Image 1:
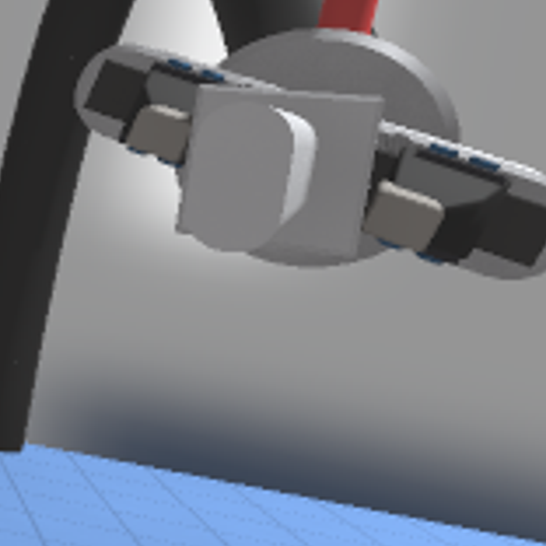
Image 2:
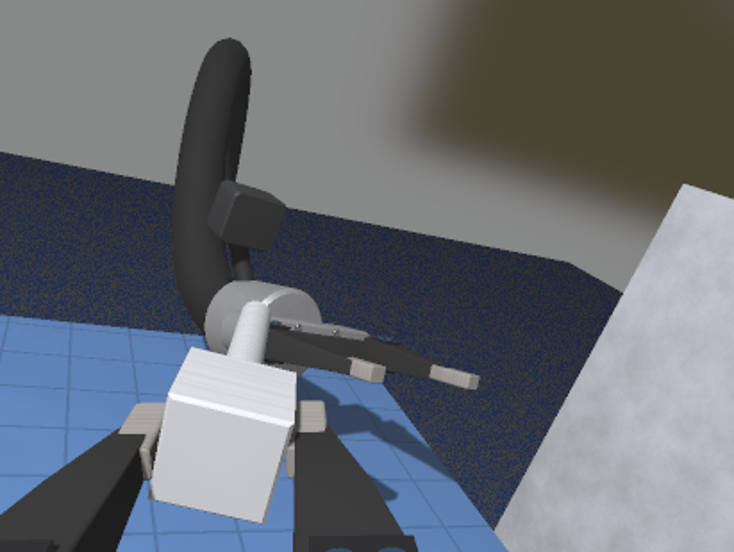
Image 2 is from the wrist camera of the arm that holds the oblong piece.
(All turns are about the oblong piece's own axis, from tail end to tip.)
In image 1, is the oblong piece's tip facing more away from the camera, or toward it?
Toward

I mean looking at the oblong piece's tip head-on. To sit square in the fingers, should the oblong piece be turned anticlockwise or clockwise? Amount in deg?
16 deg clockwise

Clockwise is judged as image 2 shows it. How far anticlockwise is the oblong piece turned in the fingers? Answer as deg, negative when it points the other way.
-16

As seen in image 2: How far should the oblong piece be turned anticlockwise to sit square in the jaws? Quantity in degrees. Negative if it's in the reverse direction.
16
